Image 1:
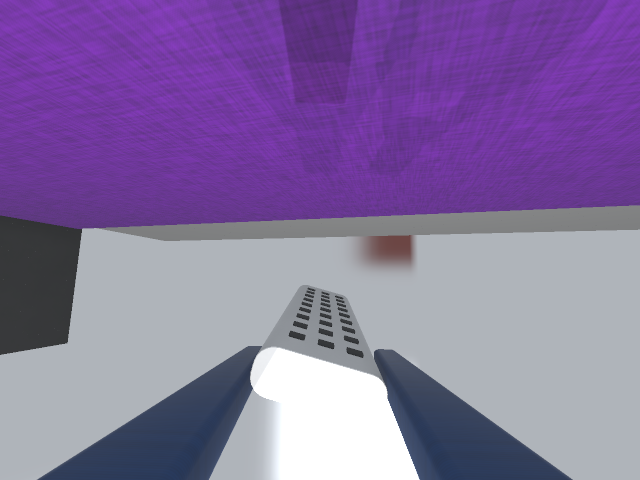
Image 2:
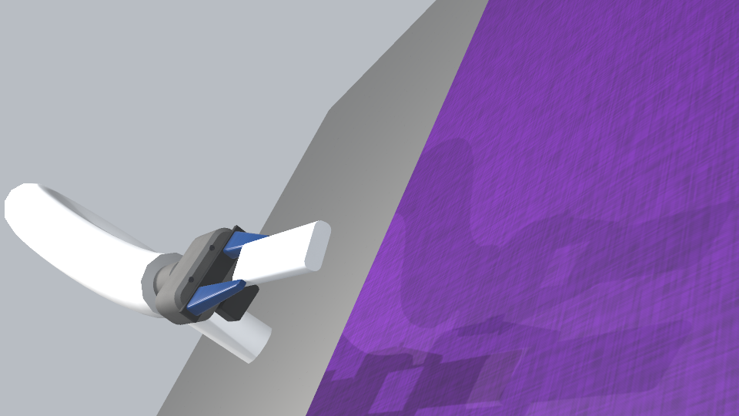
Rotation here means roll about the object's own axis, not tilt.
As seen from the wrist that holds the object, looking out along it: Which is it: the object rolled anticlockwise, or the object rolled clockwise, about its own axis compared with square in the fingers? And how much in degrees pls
15° clockwise
